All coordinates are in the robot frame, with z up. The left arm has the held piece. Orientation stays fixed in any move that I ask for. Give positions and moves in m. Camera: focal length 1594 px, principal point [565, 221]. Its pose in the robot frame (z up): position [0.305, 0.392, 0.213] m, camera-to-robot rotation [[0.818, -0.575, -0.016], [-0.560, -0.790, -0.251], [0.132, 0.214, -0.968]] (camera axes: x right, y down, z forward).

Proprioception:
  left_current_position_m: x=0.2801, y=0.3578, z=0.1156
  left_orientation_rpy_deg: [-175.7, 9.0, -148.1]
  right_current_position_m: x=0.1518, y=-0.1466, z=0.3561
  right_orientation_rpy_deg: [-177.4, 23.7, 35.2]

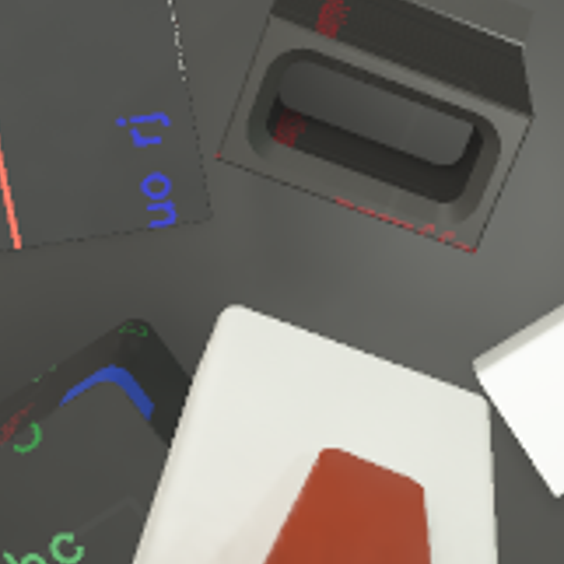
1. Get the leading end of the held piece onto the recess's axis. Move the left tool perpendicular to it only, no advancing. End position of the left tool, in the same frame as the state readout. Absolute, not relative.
x=0.2800, y=0.3579, z=0.1156
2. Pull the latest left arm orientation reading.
[-175.7, 9.0, -148.1]
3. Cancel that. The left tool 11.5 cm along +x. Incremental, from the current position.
x=0.1150, y=0.0000, z=0.0000
